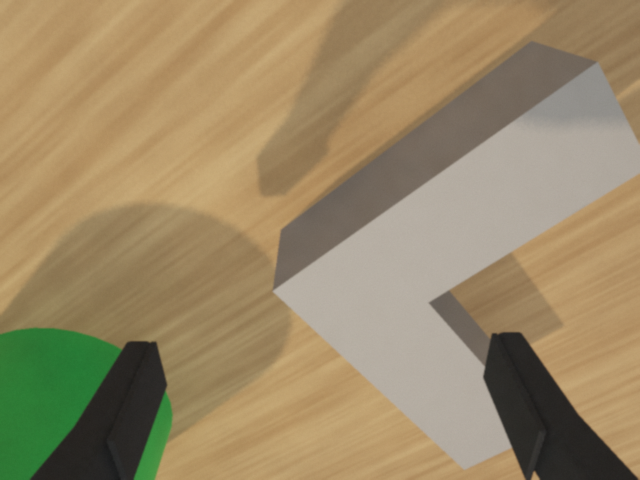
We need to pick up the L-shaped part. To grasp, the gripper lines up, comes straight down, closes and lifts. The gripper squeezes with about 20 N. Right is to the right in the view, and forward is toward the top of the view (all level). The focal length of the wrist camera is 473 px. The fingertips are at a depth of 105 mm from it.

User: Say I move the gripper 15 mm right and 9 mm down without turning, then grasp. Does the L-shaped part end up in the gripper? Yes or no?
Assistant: No

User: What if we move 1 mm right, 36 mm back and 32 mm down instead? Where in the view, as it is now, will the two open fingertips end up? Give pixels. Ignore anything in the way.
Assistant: (211, 375) and (437, 370)
